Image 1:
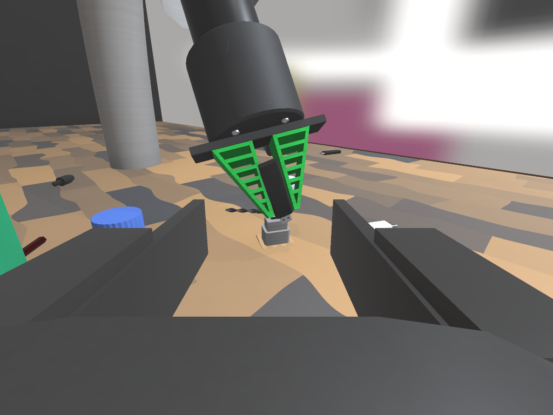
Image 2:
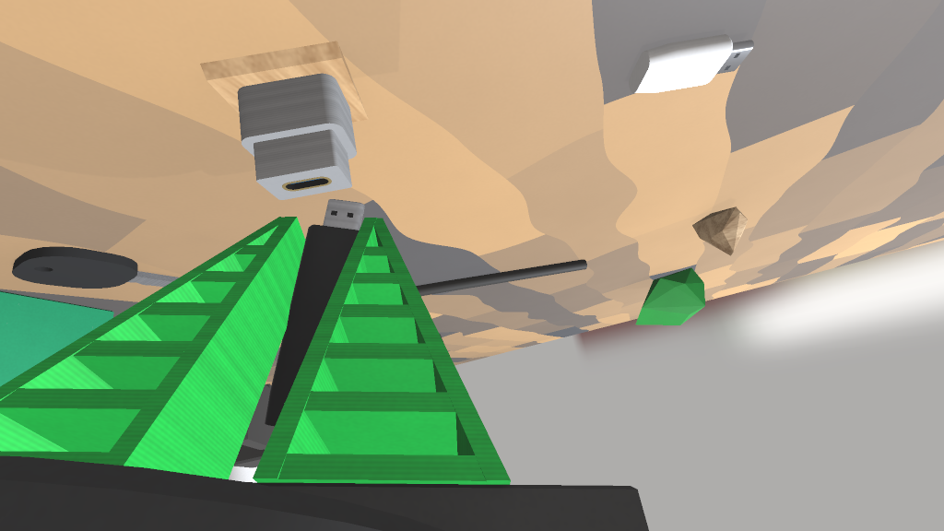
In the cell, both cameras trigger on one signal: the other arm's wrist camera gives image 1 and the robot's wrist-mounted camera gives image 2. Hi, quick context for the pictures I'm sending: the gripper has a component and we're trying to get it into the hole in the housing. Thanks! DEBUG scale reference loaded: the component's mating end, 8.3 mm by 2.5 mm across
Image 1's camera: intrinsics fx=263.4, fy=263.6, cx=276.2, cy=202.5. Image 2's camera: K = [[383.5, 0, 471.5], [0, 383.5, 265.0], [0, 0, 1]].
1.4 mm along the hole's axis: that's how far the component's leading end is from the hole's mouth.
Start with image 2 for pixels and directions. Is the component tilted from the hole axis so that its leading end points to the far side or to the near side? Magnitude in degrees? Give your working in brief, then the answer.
If it were straight, the component would be seen about 66° from end-on
It's seen about 72° from end-on
Its rear end leans 72 - 66 = 6° to the far side, so its leading end points to the near side
Final answer: 6° to the near side
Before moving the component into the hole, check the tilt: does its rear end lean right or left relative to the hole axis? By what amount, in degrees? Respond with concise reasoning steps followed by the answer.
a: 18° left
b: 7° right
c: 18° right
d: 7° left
Leading end at (346, 202)
20 mm back along its center line: (328, 288)
If it were straight, that would be at (358, 287)
The difference has a component of 30.3 px left
At about 4.88 px/mm, that's 30.3 / 4.88 = 6.2 mm
Its rear end leans asin(6.2 / 20) = 18° that way, so its leading end points right
Final answer: a
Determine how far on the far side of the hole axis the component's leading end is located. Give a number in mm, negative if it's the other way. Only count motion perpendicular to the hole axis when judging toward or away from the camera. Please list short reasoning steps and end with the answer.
Image 2: leading end at (346, 202), hole at (307, 184)
Image 1: leading end at (286, 221), hole at (276, 217)
Let g be the gap along the axis, d the offset away from image 2's camera, and s the offset to the right in image 2
s ≈ 7.5 mm
In image 2 it looks 4.3 mm out along the axis: 0.89 g + 0.46 d - 0.02 s = 4.3
In image 1 it looks -2.2 mm out along the axis: 0.86 g - 0.51 d + 0.01 s = -2.2
Solving: g = 1.4 mm, d = 6.9 mm
Final answer: +6.9
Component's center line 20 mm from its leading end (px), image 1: (279, 199)
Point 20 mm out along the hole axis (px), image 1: (277, 193)
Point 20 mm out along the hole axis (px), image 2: (318, 277)
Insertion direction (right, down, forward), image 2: [-0.20, -0.96, 0.22]
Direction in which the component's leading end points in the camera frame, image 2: [0.13, -0.97, 0.21]
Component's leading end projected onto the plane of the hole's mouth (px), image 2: (346, 196)
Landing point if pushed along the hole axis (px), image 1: (286, 223)
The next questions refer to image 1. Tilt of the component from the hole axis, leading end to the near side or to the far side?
Far side
